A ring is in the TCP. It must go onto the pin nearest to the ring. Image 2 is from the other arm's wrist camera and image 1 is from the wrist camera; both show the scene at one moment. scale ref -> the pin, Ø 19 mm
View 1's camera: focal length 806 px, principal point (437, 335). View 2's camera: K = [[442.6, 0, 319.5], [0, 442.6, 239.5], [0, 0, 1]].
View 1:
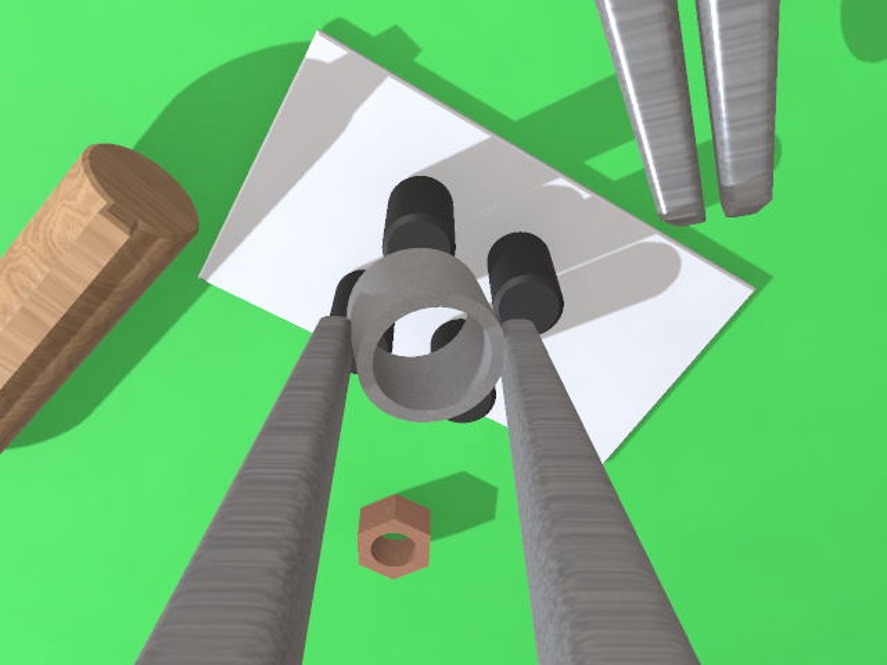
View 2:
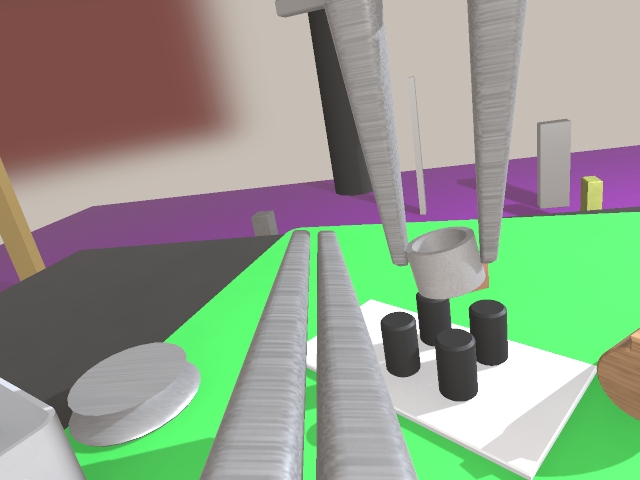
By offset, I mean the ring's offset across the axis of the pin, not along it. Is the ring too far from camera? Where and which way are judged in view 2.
Yes
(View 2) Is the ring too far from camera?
Yes
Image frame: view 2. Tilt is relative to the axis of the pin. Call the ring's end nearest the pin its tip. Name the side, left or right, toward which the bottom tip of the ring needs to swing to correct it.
left
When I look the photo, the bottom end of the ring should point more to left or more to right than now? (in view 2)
left
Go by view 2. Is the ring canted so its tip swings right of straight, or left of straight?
Right
